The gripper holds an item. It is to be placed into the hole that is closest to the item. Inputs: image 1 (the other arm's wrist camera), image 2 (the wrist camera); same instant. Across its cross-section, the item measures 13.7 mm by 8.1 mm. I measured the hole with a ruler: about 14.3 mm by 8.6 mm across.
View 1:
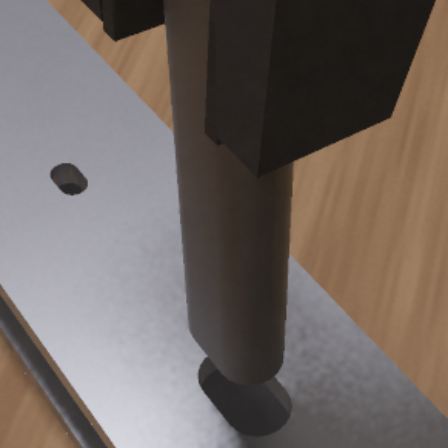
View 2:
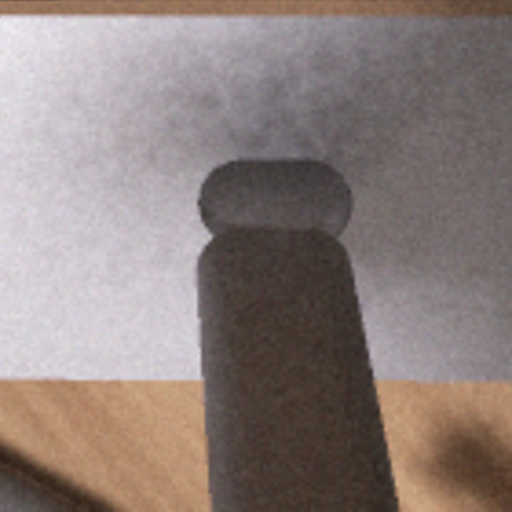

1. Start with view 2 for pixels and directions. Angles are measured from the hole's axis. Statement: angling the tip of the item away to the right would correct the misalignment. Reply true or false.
true

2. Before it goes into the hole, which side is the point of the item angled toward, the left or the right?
It's angled toward the left.

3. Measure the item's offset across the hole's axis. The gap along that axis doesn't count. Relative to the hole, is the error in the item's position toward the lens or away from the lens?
Away from the lens

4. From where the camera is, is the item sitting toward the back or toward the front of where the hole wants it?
back
